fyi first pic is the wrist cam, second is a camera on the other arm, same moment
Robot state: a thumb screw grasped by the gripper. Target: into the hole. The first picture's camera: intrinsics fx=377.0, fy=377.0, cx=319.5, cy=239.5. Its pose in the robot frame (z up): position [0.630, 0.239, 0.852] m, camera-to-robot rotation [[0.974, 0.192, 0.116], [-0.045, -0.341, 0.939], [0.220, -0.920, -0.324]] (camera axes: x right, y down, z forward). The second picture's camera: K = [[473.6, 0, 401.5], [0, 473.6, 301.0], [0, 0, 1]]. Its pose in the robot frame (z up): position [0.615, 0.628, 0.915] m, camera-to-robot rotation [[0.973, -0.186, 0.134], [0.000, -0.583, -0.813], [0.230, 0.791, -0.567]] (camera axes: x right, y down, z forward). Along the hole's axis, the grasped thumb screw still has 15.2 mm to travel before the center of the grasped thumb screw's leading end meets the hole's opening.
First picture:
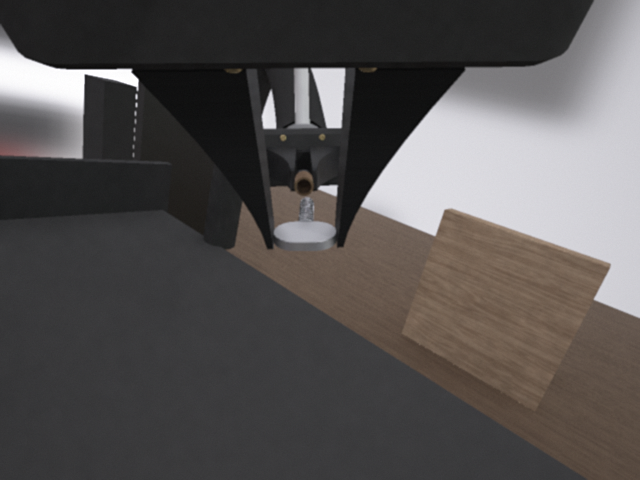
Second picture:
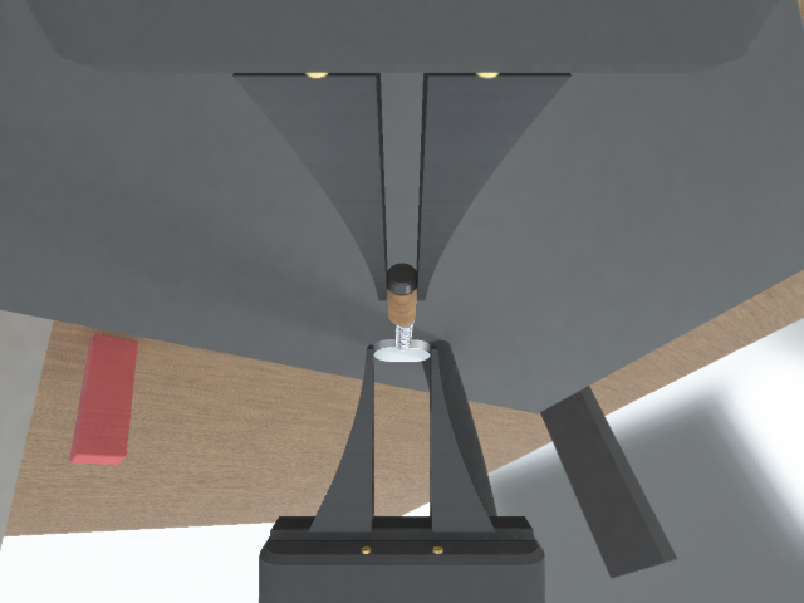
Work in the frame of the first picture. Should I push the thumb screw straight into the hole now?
Not yet. Tilt the thumb screw's rear end 2° right and 9° up in the image, pivoting on its tip. Move the thumb screw 1.5 mm left and 6.5 mm up in the image. Then guide it straight in.
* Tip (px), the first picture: (307, 203)
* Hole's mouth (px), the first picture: (303, 186)
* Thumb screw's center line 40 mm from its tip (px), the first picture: (305, 237)
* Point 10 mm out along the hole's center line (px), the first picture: (304, 190)
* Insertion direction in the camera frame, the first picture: [-0.04, -0.34, 0.94]
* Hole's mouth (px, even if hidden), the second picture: (402, 314)
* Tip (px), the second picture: (405, 321)
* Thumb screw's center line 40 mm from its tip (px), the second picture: (401, 352)
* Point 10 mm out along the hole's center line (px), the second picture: (402, 327)
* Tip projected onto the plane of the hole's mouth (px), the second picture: (405, 301)
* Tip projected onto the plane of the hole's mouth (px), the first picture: (306, 197)
